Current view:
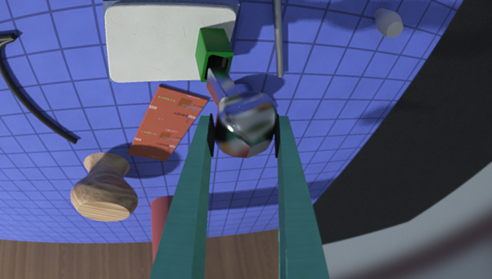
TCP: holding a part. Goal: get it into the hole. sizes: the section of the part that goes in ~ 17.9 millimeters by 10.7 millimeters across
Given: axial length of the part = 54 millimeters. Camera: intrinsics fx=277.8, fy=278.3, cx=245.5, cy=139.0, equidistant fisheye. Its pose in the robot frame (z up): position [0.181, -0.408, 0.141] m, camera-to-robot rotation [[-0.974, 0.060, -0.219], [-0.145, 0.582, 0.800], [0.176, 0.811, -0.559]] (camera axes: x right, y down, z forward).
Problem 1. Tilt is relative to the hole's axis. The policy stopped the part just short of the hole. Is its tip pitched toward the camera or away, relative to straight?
Its tip is pitched toward the camera.
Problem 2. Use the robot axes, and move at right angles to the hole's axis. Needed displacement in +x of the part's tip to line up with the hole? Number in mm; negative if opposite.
-1.6
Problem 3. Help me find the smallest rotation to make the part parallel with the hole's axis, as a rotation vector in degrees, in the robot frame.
[6, 15, 0]
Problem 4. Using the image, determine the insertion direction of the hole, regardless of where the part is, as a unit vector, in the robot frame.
[0.09, -0.01, -1.00]
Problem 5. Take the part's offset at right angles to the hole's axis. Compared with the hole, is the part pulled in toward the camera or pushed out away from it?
Pushed out
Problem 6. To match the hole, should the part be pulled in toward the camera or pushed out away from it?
Pulled in
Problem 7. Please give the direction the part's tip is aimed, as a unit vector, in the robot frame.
[0.34, -0.10, -0.94]
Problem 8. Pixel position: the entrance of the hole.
(216, 67)
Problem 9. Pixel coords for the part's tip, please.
(214, 75)
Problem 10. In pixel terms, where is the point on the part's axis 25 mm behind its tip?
(233, 106)
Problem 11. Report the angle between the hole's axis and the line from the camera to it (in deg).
42
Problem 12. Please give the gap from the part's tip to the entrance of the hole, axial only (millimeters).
3.8
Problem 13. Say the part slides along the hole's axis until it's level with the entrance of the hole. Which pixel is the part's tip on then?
(213, 71)
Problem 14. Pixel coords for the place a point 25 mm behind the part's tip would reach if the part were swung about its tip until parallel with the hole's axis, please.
(223, 106)
